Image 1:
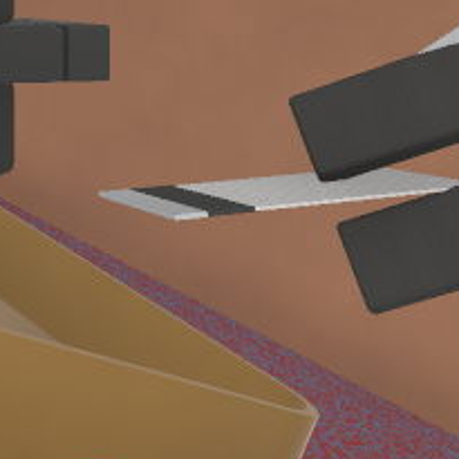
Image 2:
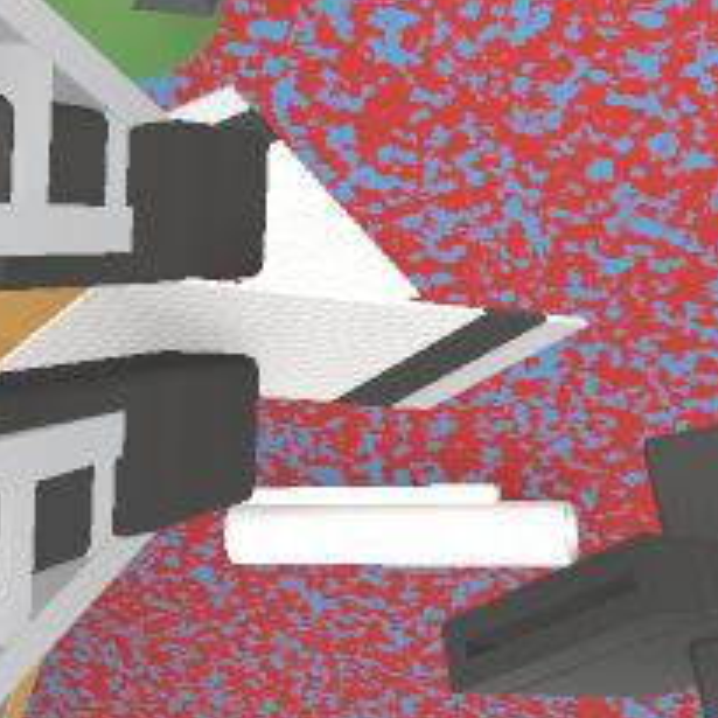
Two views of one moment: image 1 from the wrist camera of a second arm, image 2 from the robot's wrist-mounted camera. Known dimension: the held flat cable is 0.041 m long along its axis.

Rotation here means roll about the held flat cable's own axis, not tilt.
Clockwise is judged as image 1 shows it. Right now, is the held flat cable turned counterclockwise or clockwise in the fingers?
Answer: clockwise

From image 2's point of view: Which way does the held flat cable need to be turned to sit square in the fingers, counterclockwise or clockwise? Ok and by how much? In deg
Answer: 25.0 degrees clockwise

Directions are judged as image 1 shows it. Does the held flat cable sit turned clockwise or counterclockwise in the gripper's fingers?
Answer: clockwise
